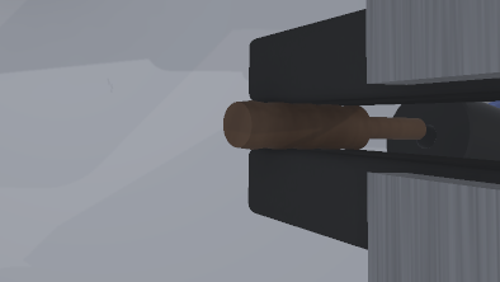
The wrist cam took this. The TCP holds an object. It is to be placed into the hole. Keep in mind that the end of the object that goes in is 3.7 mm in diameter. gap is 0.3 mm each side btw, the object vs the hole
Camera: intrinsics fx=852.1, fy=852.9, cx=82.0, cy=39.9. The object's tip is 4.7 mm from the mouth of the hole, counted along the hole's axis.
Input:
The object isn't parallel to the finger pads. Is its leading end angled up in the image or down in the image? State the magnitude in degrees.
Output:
0 degrees
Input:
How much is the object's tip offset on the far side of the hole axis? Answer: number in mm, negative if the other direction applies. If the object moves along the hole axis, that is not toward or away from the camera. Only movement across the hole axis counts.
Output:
-2.0
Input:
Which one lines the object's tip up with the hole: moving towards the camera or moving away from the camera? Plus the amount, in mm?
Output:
2.0 mm away
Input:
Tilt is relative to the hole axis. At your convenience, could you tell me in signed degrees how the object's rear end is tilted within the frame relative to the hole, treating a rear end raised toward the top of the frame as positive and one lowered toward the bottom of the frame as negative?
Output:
-12°
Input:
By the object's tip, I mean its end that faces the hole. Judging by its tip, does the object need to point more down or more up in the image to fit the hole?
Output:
down
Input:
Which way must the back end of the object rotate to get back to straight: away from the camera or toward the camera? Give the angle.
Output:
Away from the camera, 3°
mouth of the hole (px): [426, 136]
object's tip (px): [417, 128]
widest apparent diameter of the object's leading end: 22 px
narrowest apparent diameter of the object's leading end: 17 px
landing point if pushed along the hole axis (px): [436, 135]
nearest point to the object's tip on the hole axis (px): [407, 130]
